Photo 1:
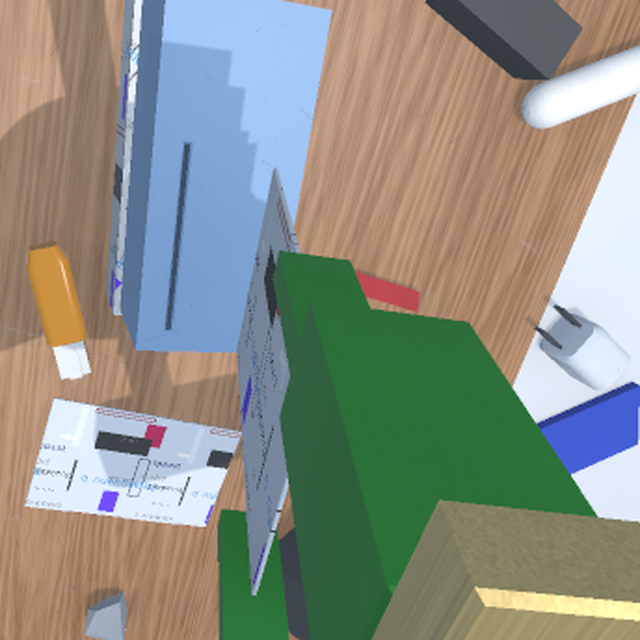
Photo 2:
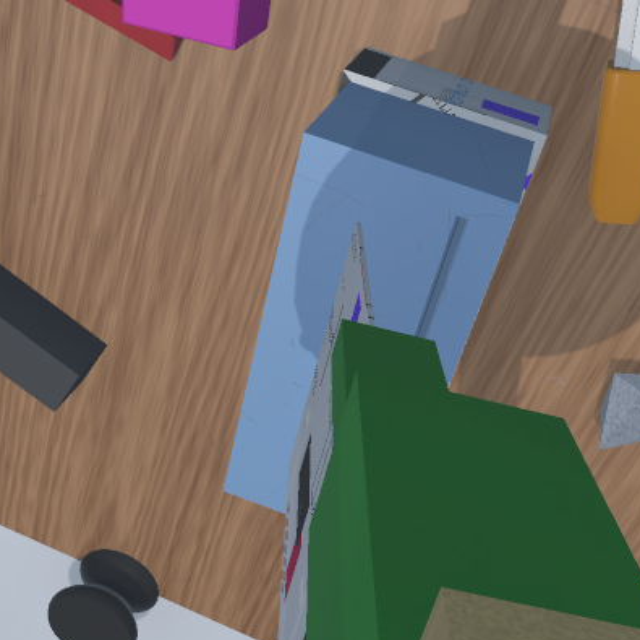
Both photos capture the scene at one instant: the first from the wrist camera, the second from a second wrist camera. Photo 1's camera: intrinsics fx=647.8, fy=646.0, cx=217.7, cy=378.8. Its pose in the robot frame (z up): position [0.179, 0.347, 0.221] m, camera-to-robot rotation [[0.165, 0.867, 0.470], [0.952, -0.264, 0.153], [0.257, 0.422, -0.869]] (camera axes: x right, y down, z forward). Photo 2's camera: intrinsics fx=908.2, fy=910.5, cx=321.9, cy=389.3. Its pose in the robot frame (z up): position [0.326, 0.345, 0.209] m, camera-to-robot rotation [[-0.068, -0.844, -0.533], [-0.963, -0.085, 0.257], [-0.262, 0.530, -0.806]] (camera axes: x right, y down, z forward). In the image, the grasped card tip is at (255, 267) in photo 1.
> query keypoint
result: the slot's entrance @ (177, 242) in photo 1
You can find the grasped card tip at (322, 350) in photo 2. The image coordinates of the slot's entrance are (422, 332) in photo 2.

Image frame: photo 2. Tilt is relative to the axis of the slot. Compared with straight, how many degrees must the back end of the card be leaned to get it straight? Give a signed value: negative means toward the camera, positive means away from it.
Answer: +11.9°
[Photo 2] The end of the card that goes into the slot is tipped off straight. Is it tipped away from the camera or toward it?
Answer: away
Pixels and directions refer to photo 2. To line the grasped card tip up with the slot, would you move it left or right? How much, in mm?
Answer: Right, 17.4 mm
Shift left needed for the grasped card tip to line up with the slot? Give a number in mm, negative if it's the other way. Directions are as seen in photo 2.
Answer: -17.4
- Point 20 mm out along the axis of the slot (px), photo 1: (192, 260)
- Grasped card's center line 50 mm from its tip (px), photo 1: (268, 368)
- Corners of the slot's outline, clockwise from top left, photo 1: (184, 146), (190, 147), (171, 328), (165, 328)
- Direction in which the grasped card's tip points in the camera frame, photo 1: [-0.01, -0.57, 0.82]
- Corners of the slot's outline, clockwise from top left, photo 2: (456, 221), (464, 224), (392, 426), (385, 424)
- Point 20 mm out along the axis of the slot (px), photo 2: (404, 380)
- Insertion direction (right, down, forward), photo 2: [0.26, -0.53, 0.81]
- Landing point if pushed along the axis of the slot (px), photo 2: (347, 304)
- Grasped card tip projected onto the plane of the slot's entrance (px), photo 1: (234, 248)
